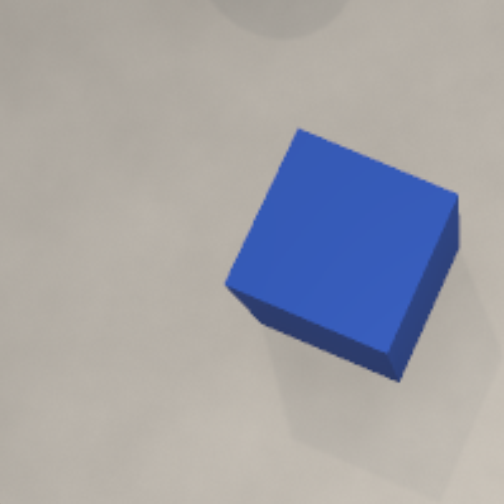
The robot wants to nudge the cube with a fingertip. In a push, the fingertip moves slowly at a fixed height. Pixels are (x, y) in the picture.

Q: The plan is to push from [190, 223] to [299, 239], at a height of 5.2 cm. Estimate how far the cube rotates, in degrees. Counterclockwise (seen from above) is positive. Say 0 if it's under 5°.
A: 0
